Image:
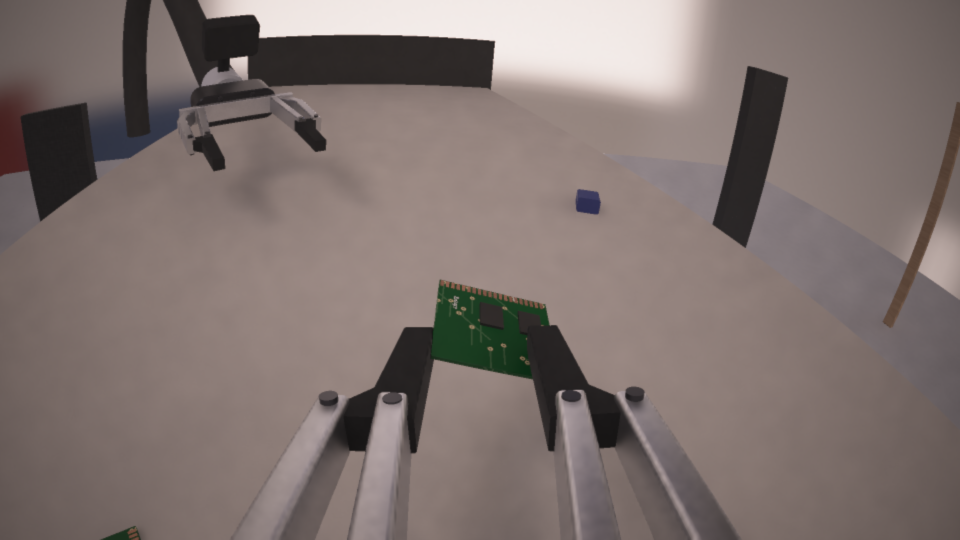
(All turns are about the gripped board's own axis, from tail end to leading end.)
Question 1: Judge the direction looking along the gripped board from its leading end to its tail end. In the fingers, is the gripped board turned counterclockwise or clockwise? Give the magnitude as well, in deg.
17 degrees counterclockwise
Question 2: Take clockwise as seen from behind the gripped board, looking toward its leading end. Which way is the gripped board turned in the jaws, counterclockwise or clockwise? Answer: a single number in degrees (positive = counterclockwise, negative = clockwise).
-17
